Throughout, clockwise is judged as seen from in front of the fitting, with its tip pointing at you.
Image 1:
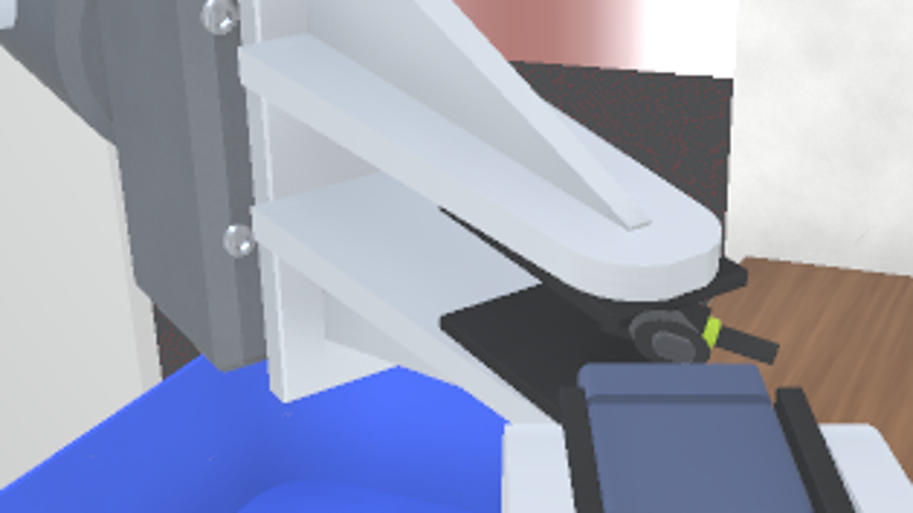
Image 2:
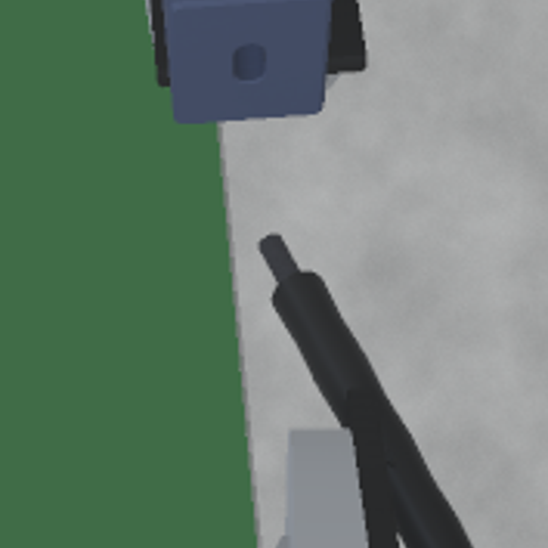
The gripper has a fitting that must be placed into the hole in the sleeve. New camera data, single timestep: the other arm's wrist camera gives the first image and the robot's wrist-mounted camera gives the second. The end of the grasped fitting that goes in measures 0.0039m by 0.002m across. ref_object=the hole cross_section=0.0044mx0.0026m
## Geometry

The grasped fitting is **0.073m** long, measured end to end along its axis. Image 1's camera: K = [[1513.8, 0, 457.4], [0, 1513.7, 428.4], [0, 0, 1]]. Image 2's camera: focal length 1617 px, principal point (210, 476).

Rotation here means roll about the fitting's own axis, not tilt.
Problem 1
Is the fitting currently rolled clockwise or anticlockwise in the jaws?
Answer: clockwise
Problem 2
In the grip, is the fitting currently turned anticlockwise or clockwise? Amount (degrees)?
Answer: 15.6° clockwise
